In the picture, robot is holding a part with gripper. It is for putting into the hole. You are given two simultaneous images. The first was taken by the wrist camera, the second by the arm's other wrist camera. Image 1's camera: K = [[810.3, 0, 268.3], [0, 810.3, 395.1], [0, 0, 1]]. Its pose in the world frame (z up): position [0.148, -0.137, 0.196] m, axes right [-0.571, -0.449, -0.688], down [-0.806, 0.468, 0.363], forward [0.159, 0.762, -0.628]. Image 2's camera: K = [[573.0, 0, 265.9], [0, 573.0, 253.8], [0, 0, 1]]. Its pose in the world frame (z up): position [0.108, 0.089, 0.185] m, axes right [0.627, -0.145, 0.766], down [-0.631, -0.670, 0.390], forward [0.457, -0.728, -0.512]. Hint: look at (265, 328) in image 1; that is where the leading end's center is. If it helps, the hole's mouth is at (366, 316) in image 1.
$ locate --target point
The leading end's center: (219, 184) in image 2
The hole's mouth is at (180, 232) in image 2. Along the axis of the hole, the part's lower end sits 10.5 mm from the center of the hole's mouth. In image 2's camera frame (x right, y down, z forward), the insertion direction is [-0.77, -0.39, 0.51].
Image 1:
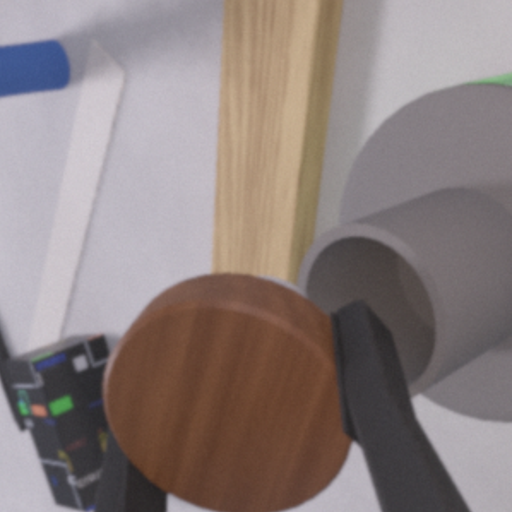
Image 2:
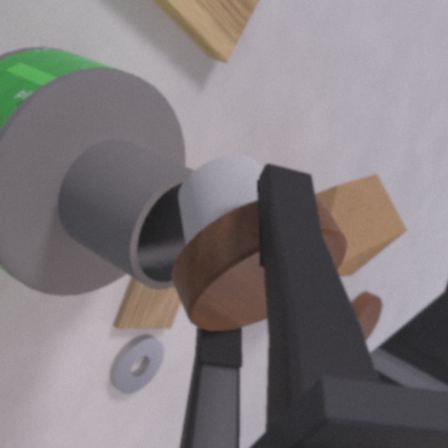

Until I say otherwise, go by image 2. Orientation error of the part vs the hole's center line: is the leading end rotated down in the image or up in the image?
up
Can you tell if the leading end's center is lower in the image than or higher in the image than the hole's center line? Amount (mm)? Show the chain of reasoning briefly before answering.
Leading end at (219, 184), hole at (180, 232)
Gap along the axis ≈ 10.5 mm
Pushed straight in, it lands at (193, 173)
Its miss has a component of 59.5 px up in the image
Scale that way ≈ 3.36 px/mm
Offset = 59.5 / 3.36 = 17.7 mm
Answer: higher, 17.7 mm
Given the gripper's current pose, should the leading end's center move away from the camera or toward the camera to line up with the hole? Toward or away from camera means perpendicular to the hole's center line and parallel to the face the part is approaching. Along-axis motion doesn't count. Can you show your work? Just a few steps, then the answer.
Image 2: leading end at (219, 184), hole at (180, 232)
Image 1: leading end at (265, 328), hole at (366, 316)
Let g be the gap along the axis, d the offset away from image 2's camera, and s the offset downward in image 2
s ≈ -17.7 mm
In image 2 it looks 3.2 mm out along the axis: 0.77 g + 0.63 d + 0.04 s = 3.2
In image 1 it looks 20.0 mm out along the axis: 0.68 g - 0.5 d - 0.54 s = 20.0
Solving: g = 10.5 mm, d = -6.6 mm
Answer: away
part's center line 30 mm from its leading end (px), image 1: (230, 405)
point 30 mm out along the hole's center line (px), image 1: (263, 367)
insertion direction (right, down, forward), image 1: [0.69, -0.36, 0.63]
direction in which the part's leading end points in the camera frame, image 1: [0.20, -0.52, 0.83]
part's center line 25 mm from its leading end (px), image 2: (255, 255)
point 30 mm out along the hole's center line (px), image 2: (254, 273)
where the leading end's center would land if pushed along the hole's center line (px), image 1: (298, 313)
